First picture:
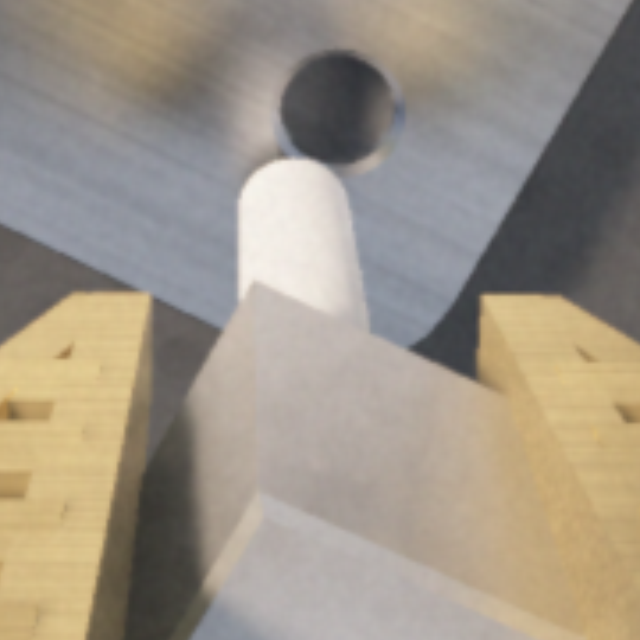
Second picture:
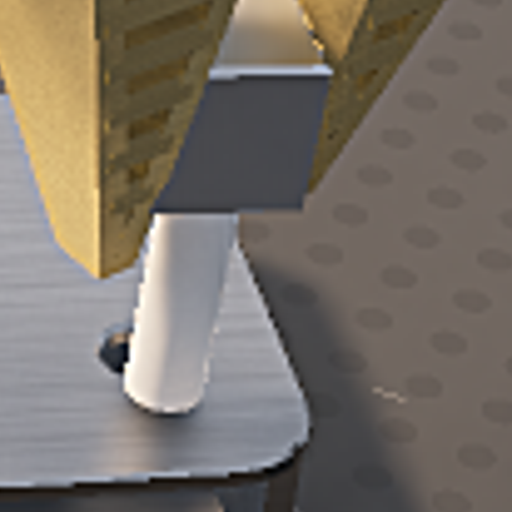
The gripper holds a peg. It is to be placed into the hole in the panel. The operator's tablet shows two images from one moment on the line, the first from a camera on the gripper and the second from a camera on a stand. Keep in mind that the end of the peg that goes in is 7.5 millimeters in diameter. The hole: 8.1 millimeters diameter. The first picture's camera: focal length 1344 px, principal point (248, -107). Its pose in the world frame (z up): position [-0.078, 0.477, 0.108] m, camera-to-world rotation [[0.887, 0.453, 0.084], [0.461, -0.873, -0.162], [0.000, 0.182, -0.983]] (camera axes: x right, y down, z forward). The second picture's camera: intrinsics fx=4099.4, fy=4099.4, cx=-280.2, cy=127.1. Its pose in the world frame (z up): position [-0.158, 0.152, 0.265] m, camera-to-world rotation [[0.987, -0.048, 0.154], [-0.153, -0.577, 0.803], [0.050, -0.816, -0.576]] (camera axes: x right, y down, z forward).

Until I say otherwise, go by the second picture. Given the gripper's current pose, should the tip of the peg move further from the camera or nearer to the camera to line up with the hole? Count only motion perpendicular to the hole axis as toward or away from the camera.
further

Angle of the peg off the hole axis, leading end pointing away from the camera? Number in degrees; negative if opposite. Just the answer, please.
+1

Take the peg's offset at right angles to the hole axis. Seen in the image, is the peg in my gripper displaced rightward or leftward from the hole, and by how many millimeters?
Rightward, 2.5 mm

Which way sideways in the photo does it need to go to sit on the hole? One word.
left
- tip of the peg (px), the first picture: (293, 209)
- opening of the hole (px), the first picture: (338, 113)
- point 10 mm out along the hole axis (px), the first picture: (348, 169)
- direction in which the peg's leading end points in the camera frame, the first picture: [-0.01, -0.23, 0.97]
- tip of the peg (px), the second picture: (164, 385)
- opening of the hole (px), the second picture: (142, 350)
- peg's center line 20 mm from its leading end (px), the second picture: (195, 221)
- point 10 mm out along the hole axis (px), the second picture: (153, 268)
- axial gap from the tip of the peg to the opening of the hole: 1.3 mm
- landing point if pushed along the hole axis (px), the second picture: (162, 396)
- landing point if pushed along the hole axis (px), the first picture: (293, 201)

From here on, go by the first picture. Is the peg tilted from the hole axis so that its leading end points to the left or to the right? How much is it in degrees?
0°
